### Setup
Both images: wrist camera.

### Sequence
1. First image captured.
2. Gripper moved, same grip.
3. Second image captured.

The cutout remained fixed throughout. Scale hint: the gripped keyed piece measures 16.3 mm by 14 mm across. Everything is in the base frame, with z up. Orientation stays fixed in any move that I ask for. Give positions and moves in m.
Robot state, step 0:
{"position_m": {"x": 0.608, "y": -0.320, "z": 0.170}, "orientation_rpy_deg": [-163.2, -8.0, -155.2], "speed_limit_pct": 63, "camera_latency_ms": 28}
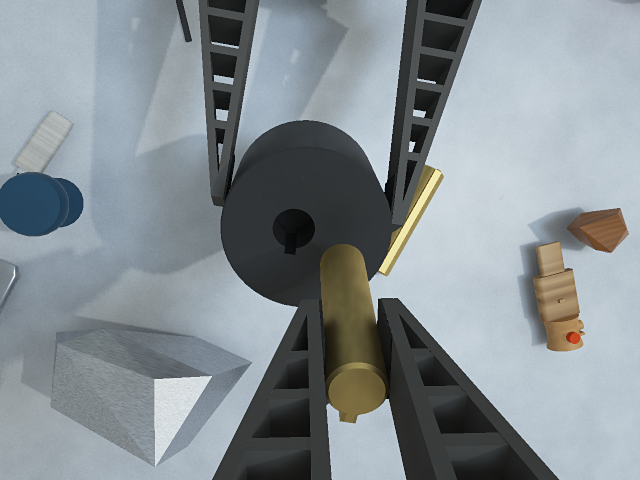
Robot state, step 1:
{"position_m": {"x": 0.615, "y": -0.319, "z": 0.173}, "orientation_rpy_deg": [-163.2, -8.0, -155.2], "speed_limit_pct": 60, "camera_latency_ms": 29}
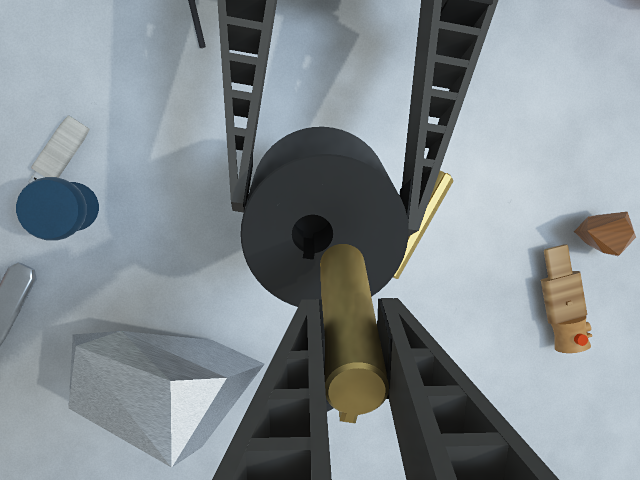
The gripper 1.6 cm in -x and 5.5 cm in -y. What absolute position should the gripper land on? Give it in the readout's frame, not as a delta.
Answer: {"x": 0.599, "y": -0.374, "z": 0.173}
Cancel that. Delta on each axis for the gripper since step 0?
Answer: {"x": 0.007, "y": 0.001, "z": 0.003}
